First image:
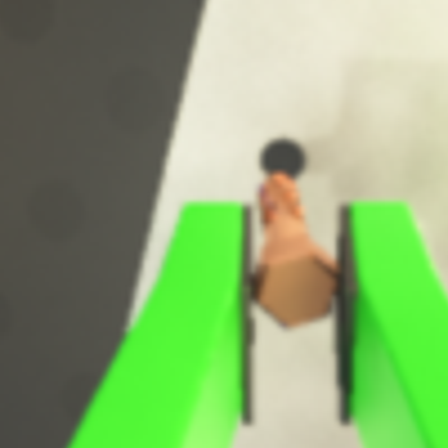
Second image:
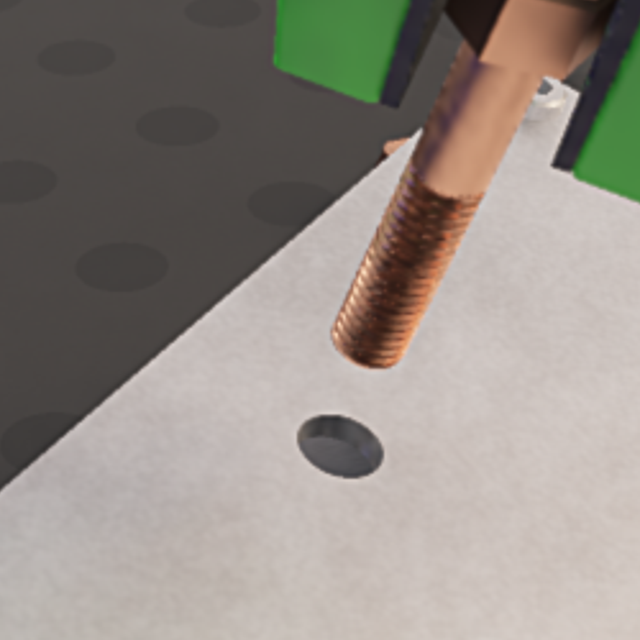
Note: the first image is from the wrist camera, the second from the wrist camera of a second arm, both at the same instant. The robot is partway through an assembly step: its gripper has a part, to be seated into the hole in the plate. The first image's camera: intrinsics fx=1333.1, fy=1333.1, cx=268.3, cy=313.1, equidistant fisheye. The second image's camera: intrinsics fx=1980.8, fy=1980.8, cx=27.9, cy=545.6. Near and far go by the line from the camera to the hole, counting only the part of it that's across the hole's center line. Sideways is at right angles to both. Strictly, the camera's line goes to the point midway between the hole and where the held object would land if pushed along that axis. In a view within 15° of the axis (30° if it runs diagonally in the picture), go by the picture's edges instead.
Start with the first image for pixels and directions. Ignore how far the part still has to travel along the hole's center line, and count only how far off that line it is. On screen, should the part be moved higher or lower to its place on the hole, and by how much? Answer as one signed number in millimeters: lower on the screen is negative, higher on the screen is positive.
+1.8 mm
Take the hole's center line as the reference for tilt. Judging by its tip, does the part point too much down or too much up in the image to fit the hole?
up
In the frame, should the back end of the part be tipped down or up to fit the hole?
up
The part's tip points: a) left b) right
a
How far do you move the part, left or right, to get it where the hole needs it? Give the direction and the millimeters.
0.9 mm right
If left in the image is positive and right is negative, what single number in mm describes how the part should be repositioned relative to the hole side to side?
-0.9 mm
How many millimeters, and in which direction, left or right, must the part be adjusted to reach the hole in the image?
0.9 mm, right
